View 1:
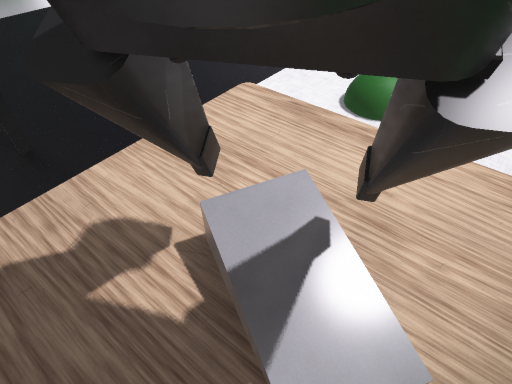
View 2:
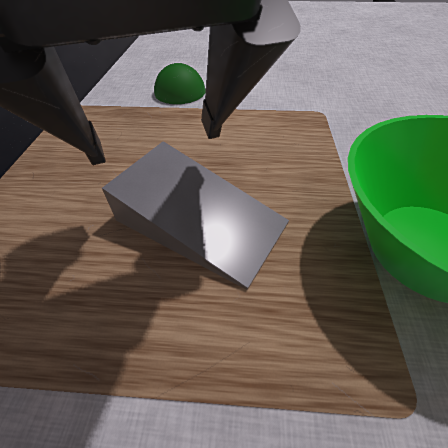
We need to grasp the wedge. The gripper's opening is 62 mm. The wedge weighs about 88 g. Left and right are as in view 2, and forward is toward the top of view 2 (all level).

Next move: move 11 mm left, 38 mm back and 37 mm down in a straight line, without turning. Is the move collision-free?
No.
